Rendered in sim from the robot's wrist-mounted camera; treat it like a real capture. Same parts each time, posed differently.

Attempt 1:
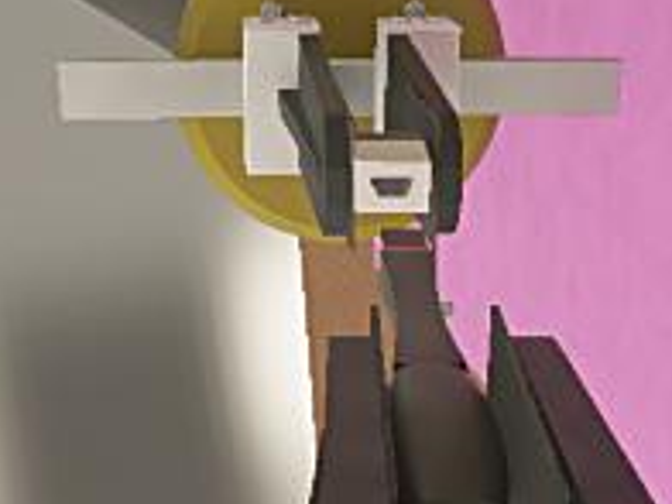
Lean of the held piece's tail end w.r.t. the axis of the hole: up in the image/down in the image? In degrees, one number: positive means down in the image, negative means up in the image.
0
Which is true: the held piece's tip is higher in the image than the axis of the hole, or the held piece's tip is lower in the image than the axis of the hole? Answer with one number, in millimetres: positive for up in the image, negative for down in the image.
0.0
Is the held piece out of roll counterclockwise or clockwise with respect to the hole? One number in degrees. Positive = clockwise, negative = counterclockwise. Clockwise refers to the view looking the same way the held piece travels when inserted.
0
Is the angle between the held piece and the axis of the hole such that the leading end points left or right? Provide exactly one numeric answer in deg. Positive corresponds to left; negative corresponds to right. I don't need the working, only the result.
0
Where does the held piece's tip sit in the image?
(401, 235)
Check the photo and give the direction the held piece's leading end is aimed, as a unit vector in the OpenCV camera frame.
[-0.01, -0.38, 0.93]
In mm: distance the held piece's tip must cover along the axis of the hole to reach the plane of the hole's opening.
Unclear when looking along the axis: probably 20 to 41 mm. A look from the side would help.

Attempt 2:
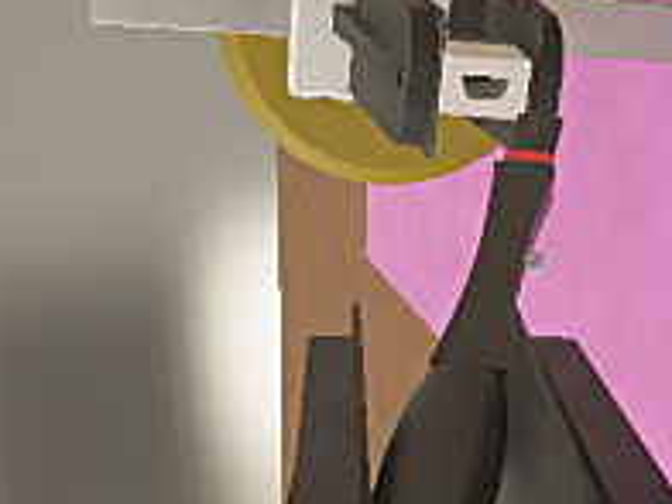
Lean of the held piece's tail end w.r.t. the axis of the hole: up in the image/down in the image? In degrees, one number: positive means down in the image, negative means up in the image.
18
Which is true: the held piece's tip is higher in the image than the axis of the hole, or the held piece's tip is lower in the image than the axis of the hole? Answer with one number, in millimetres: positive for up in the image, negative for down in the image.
-1.9
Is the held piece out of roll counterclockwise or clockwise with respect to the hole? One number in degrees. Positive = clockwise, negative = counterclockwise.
-4
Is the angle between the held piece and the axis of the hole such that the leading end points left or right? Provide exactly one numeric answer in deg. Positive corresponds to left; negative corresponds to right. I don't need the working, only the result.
-15
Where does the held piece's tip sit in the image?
(540, 122)
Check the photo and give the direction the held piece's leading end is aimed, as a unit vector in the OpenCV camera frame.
[0.25, -0.63, 0.74]
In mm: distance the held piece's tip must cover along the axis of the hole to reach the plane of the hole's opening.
Unclear when looking along the axis: probably 9 to 27 mm. A look from the side would help.

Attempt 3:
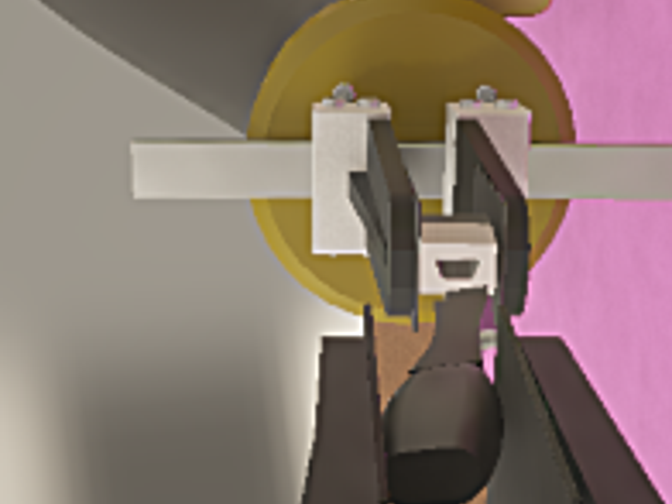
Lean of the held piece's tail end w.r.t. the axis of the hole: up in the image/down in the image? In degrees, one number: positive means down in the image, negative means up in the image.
-5
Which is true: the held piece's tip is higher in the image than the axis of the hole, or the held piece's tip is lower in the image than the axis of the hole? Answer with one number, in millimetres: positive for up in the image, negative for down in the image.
1.4
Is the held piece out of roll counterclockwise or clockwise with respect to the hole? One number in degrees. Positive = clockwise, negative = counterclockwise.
-10
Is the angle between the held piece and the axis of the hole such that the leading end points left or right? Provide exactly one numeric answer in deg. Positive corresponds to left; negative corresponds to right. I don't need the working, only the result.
-5
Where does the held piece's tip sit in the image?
(468, 296)
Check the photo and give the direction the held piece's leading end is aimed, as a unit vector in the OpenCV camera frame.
[0.13, -0.23, 0.97]
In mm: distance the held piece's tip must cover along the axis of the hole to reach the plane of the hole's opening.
Unclear when looking along the axis: probably 14 to 34 mm. A look from the side would help.

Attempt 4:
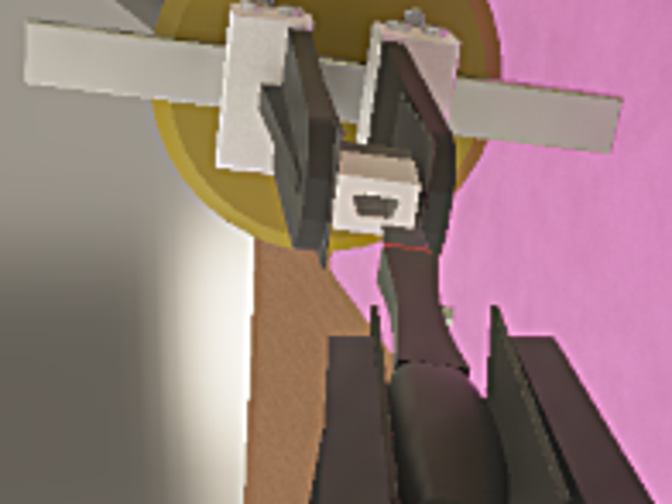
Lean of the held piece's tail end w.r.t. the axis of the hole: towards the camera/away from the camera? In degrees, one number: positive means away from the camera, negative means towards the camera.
0
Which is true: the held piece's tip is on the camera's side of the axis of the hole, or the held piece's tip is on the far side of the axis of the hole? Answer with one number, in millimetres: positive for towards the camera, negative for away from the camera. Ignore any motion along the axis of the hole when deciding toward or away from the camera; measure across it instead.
-1.8
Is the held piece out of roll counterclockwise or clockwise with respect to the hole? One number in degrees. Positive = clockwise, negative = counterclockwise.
1
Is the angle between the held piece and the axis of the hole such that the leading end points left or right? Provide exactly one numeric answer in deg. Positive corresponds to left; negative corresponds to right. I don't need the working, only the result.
0
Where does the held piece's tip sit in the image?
(401, 234)
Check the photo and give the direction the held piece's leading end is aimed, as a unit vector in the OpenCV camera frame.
[-0.01, -0.38, 0.92]
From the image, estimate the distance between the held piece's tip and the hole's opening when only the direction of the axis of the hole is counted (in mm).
10.2

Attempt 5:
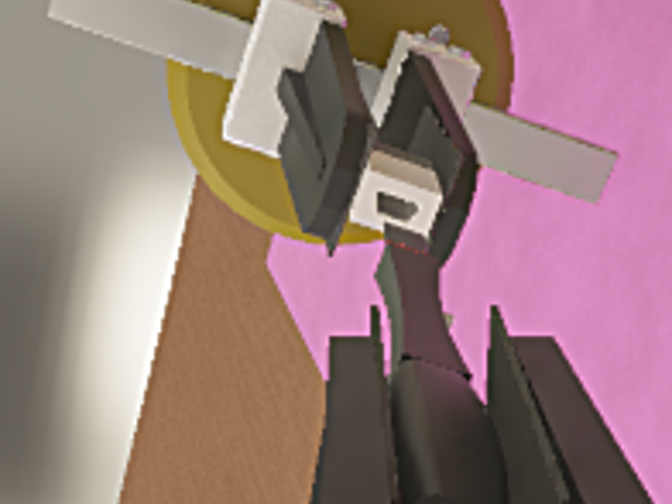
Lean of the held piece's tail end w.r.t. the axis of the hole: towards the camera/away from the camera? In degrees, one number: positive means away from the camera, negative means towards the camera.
0
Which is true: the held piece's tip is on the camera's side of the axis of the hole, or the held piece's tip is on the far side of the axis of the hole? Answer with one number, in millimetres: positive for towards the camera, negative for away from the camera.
0.1
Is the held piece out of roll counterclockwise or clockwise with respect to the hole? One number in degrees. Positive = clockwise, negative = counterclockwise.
0
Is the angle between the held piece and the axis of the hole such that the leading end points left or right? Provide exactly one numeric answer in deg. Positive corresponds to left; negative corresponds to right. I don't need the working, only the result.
0
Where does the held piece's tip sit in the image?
(401, 235)
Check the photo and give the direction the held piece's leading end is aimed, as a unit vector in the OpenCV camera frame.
[-0.01, -0.38, 0.93]
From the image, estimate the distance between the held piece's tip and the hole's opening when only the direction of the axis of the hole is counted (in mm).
14.8

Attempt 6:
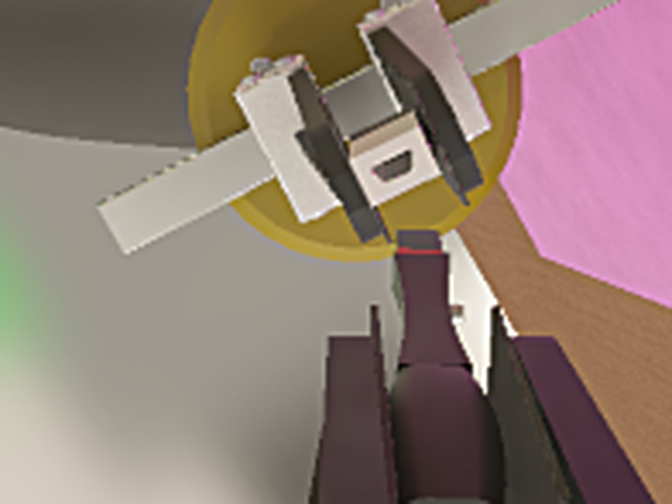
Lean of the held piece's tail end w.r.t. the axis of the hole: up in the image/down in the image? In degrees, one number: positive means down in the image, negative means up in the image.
2
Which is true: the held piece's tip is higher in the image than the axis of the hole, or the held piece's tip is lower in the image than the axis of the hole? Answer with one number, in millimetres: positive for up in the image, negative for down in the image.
-5.5
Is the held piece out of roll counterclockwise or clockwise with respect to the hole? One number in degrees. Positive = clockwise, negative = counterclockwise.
27
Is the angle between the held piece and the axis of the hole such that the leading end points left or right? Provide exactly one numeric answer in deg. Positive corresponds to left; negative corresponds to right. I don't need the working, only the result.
-1
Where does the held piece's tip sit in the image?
(417, 238)
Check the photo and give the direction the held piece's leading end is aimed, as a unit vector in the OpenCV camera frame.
[0.02, -0.37, 0.93]
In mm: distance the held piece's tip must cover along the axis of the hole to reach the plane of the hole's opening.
Unclear when looking along the axis: probably 16 to 36 mm. A look from the side would help.
